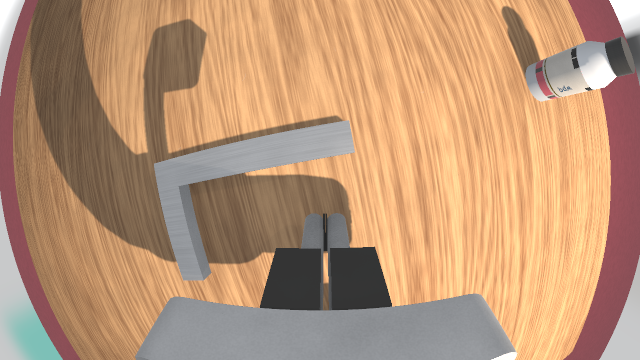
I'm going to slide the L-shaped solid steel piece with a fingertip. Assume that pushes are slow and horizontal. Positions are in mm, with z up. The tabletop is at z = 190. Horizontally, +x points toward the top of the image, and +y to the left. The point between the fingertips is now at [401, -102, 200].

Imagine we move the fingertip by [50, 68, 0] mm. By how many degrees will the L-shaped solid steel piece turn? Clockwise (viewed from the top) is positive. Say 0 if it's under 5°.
-20
